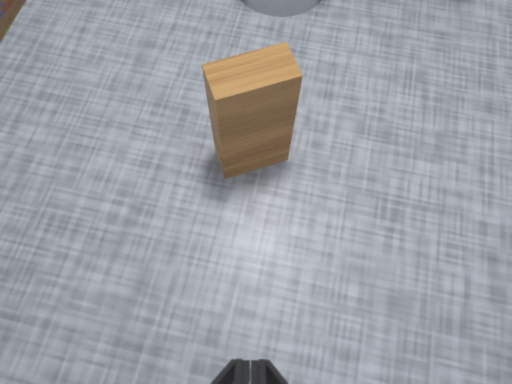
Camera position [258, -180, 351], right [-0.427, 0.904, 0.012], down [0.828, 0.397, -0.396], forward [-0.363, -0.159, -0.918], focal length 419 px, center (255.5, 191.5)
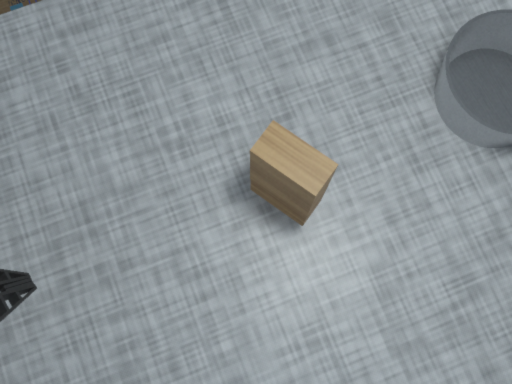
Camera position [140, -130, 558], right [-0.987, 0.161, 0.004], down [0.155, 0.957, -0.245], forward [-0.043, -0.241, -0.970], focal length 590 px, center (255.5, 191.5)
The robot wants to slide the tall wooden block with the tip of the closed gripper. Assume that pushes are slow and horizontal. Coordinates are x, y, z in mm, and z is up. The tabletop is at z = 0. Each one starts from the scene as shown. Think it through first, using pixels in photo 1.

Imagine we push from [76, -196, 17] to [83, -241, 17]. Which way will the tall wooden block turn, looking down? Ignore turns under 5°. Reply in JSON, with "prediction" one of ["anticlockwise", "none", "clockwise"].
Center of mass: [251, 119]
Path: [321, 164] to [273, 151]
Looking along the push, its line passes 1 mm right of the center of mass.
The fingertip meets that side 54° from head-on, so it slides along it, and the force ends up right of the center of mass.
That turns it counterclockwise.
Answer: {"prediction": "anticlockwise"}

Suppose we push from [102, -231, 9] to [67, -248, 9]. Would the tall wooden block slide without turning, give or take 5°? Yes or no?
Center of mass: [251, 119]
Path: [273, 176] to [272, 138]
Looking along the push, its line passes 20 mm right of the center of mass.
Pushing on the right turns it counterclockwise.
Answer: No
